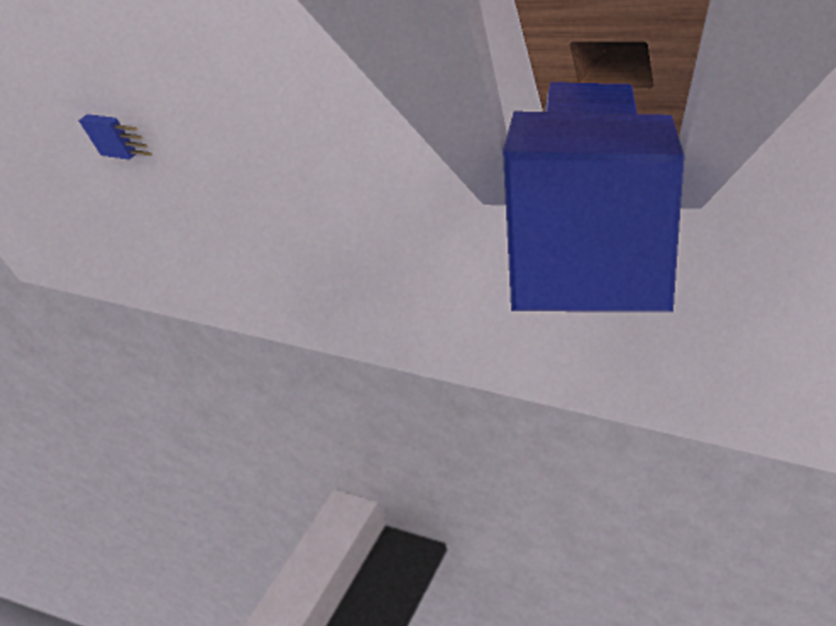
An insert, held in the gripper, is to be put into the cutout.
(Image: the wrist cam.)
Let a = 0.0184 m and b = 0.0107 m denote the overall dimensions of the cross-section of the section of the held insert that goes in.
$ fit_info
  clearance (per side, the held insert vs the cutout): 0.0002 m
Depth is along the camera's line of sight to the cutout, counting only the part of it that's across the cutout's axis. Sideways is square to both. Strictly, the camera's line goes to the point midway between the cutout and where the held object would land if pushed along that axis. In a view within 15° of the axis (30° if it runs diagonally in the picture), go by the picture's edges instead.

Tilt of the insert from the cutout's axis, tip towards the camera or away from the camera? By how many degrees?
Away, 25°

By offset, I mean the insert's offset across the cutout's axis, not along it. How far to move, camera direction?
5 mm toward the camera.

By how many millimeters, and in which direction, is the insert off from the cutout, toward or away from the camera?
5 mm away from the camera

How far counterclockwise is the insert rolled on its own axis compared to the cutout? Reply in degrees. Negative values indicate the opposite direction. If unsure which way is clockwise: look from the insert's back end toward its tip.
-9

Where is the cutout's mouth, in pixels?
(611, 65)

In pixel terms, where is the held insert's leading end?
(590, 107)

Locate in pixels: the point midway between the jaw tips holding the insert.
(592, 197)

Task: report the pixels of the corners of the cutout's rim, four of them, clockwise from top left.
(568, 41), (647, 41), (654, 88), (578, 87)

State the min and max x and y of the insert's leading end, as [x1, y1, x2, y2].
[549, 82, 632, 132]

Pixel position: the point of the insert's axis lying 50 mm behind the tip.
(592, 186)

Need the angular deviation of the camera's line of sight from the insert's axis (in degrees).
15°

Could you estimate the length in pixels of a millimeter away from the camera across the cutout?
3.8

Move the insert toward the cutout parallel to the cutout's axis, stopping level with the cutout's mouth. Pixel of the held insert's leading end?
(606, 82)
